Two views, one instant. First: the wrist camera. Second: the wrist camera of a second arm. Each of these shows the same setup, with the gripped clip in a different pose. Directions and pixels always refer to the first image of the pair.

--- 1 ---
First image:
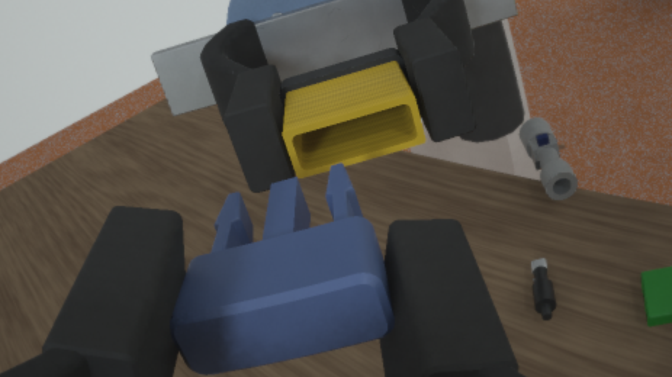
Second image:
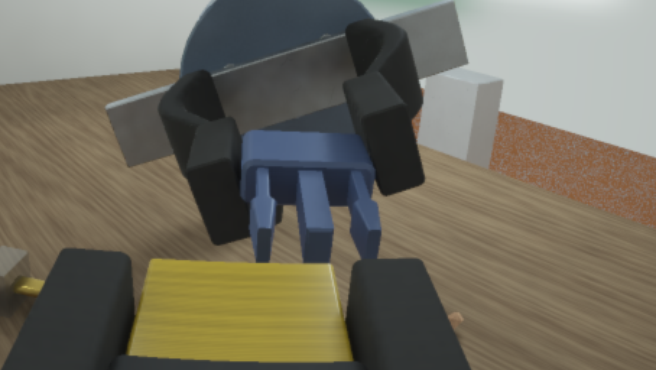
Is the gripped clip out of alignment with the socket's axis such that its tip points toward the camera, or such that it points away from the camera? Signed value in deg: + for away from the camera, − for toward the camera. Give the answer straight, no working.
+3
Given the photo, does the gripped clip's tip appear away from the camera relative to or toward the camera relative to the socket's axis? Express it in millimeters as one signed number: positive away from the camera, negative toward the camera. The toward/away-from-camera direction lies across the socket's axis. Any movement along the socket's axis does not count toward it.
+4
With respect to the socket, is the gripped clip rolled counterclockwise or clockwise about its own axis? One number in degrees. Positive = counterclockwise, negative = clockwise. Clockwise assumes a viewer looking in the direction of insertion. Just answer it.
+1
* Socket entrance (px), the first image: (355, 138)
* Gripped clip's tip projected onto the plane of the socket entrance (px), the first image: (292, 160)

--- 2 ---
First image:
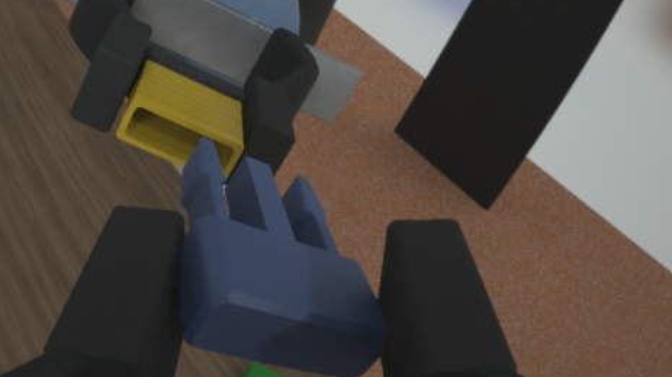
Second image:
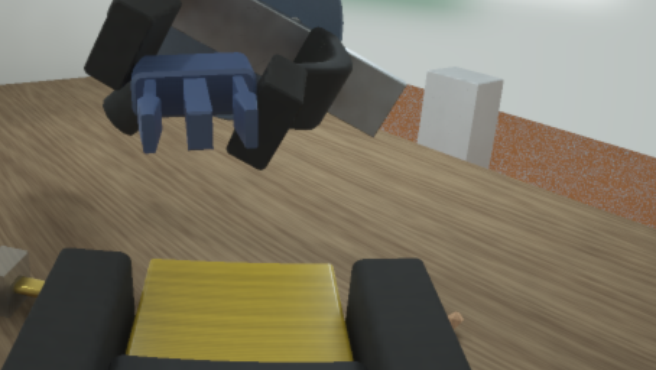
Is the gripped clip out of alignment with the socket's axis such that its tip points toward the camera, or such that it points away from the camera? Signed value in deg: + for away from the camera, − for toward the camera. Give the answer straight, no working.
-3
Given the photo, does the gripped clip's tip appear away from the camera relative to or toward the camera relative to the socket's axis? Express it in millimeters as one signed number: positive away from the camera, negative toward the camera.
-11
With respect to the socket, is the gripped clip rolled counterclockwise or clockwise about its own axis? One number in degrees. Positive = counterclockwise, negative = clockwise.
-2
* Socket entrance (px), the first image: (179, 142)
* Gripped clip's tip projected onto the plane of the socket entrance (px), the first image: (242, 104)

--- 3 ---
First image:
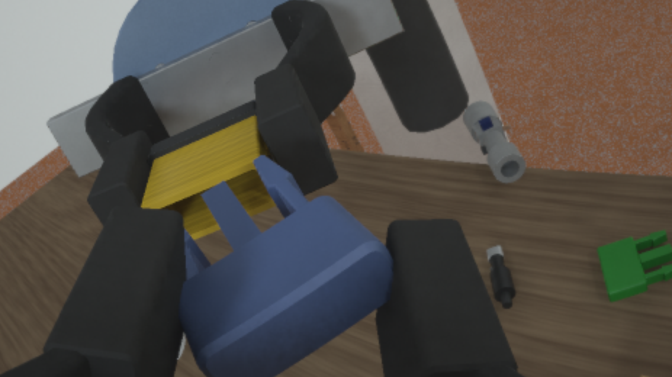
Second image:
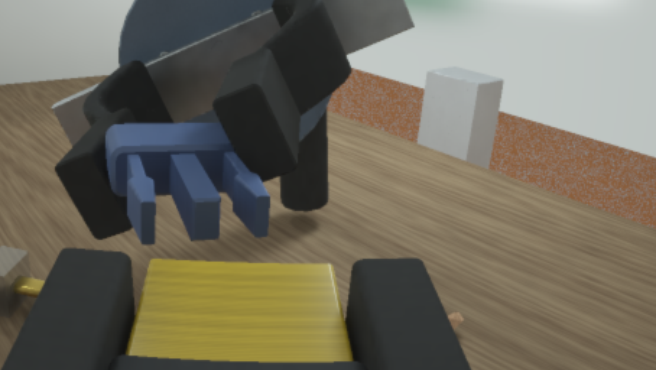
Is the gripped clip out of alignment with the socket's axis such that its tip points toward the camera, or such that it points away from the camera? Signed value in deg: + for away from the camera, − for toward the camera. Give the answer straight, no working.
+6
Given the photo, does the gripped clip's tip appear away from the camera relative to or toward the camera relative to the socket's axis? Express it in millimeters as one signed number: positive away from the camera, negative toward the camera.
-8
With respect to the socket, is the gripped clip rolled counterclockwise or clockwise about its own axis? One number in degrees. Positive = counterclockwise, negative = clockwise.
+2
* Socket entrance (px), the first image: (210, 207)
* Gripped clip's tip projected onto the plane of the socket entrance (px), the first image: (223, 172)
